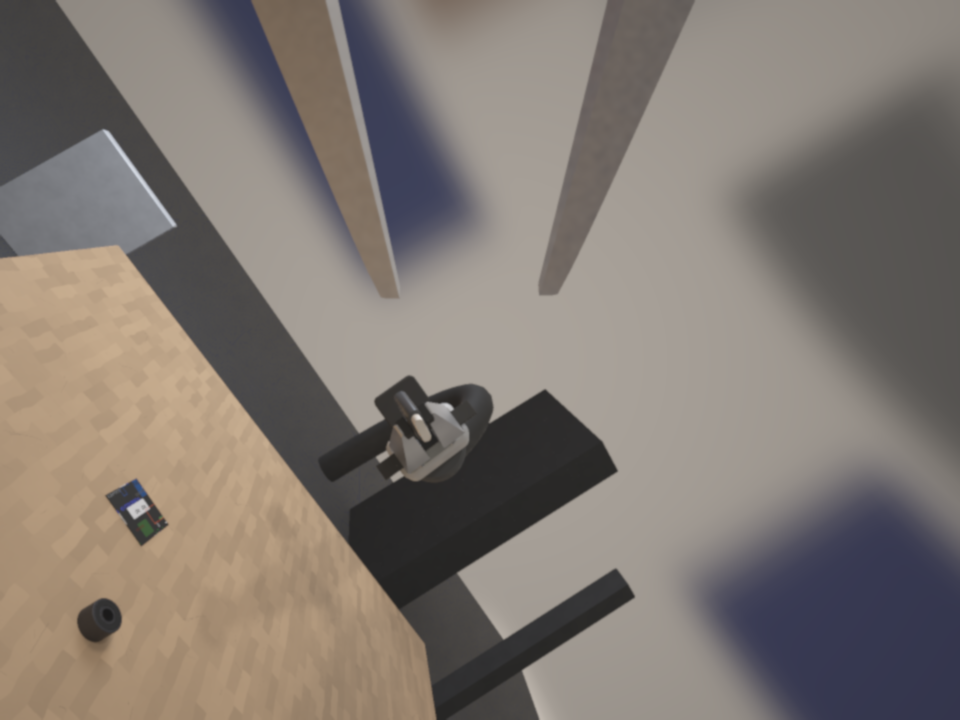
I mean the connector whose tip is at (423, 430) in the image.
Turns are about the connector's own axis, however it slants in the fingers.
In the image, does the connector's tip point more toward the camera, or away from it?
toward
